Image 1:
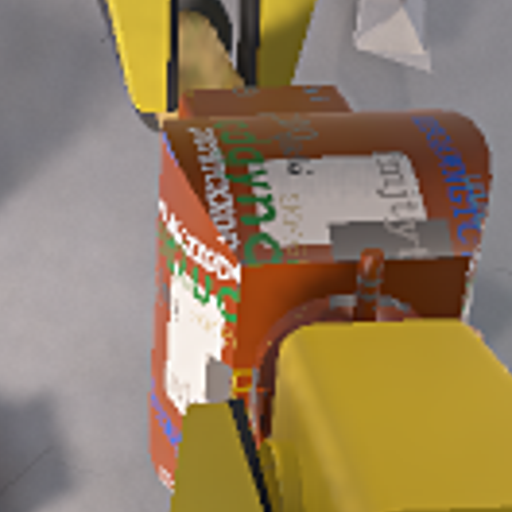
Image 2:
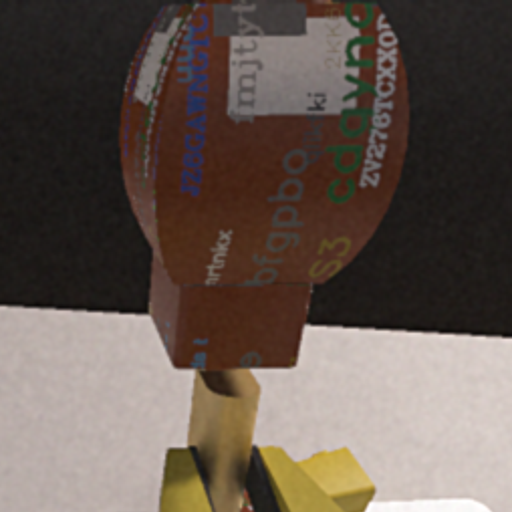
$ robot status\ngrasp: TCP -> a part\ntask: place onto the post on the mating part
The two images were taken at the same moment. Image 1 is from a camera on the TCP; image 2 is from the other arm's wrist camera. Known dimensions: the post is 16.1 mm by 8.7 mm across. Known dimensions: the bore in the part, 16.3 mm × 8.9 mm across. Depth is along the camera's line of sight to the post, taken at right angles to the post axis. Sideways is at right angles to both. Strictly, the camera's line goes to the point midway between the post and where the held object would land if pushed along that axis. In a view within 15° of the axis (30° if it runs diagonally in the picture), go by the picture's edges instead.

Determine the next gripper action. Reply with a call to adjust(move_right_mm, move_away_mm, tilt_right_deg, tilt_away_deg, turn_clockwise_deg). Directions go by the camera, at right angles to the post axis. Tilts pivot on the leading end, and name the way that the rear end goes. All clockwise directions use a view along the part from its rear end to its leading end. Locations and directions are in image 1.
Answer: adjust(-1.2, -2.3, 0, 0, 0)
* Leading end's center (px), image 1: (250, 192)
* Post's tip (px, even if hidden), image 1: (225, 161)
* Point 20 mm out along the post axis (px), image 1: (255, 228)
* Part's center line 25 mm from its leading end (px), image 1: (294, 285)
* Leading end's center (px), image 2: (216, 337)
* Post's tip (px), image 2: (227, 376)
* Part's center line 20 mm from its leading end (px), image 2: (232, 208)
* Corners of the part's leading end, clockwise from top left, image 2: (147, 311), (252, 310), (299, 369), (173, 371)
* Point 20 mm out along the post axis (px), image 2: (244, 253)
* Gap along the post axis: 6.1 mm
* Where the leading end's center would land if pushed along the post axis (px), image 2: (212, 372)
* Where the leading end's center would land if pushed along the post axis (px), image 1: (241, 172)
